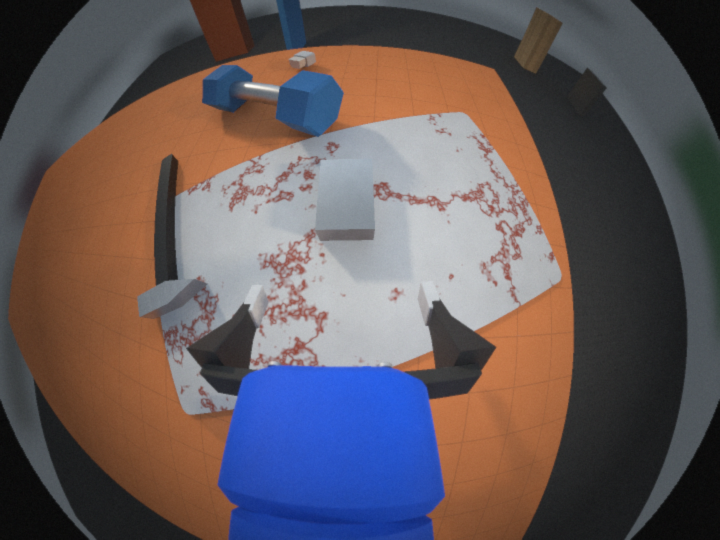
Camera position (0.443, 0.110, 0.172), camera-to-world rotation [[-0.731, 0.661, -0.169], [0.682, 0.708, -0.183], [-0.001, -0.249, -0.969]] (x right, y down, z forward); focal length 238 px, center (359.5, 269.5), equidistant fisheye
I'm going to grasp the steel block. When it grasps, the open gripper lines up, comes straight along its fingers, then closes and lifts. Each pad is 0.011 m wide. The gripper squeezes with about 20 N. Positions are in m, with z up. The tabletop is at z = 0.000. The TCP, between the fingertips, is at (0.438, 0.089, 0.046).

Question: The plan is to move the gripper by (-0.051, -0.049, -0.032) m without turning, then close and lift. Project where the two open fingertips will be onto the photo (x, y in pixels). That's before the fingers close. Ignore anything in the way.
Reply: (296, 209) and (406, 206)

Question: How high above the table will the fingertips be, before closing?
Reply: 0.014 m

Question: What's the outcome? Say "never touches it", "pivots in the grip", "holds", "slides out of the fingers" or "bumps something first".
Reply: holds
